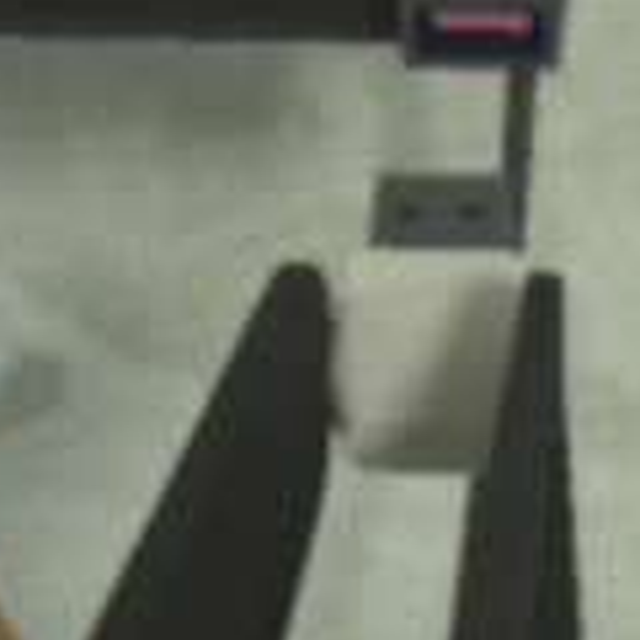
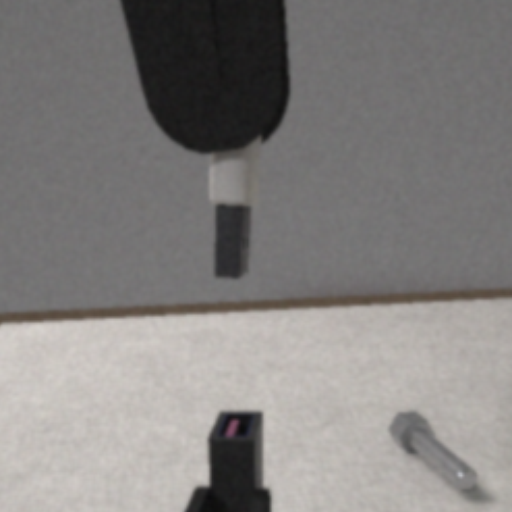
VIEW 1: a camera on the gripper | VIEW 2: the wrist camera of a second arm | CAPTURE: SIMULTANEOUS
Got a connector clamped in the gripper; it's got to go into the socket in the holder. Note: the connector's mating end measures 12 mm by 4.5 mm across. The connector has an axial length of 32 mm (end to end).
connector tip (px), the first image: (444, 192)
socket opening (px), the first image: (479, 33)
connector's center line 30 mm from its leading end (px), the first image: (426, 431)
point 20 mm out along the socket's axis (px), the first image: (457, 139)
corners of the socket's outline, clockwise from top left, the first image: (415, 8), (542, 11), (543, 57), (418, 54)
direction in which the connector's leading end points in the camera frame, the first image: [0.02, -0.63, 0.77]
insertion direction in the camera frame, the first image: [0.09, -0.59, 0.81]
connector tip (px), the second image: (232, 275)
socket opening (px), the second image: (236, 424)
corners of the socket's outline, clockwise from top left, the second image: (227, 413), (253, 414), (246, 436), (218, 436)
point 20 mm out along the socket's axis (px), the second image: (233, 323)
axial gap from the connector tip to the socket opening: 28.8 mm
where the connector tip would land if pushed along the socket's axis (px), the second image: (236, 425)
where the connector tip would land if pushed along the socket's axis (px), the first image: (478, 33)

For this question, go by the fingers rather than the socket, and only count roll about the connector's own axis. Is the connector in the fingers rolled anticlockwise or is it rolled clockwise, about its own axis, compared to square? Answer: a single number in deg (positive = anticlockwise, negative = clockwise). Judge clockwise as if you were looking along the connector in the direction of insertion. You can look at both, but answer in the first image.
-1

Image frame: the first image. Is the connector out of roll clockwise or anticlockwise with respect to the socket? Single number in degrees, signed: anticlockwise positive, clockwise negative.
-1

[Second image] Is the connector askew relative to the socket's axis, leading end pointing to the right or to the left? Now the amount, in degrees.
left, 4°

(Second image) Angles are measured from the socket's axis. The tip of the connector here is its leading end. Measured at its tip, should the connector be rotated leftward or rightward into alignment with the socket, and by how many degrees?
Rightward, 4°
